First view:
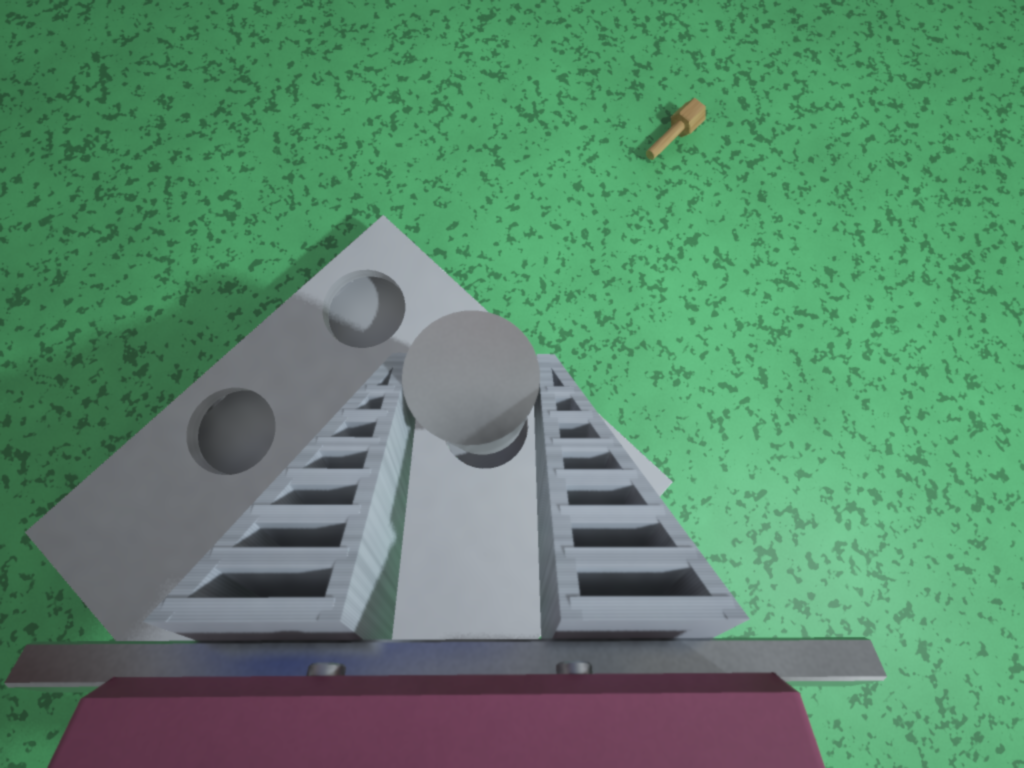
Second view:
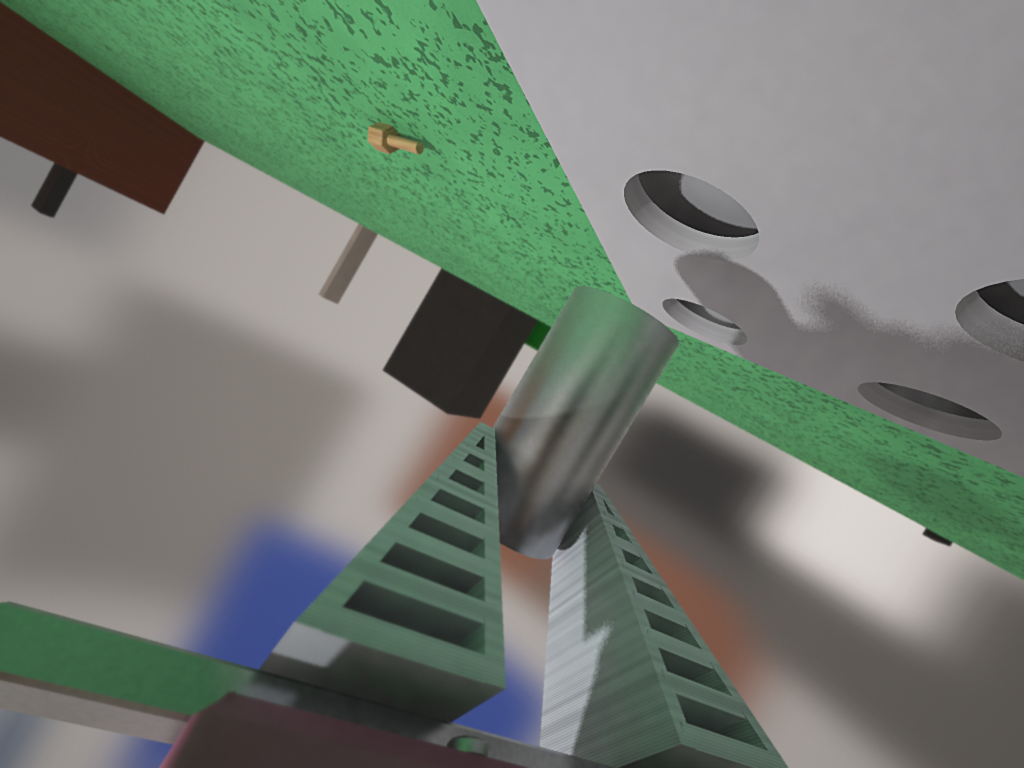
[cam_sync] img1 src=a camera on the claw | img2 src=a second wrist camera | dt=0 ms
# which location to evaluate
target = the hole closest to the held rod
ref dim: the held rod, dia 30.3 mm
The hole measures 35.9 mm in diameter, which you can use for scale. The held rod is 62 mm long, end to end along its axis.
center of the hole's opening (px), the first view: [485, 425]
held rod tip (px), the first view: [482, 411]
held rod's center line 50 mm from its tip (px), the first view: [474, 385]
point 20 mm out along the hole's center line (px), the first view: [483, 419]
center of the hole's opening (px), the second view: [686, 219]
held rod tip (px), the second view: [624, 317]
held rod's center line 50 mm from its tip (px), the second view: [527, 482]
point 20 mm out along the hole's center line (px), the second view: [646, 288]
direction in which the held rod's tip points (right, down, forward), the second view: [0.51, -0.86, -0.02]
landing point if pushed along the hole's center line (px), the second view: [682, 221]
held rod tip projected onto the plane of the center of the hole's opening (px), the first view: [485, 420]
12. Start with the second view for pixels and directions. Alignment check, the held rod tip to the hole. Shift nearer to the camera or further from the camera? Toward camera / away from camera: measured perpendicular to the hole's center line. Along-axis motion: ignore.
nearer
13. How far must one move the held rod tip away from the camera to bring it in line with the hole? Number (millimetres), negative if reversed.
-2
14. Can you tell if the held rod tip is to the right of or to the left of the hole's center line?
left
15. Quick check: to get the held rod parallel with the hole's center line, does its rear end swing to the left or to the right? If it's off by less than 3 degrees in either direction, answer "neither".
neither
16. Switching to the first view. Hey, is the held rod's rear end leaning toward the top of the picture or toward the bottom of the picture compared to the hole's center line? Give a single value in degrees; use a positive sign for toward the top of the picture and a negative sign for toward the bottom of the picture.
0
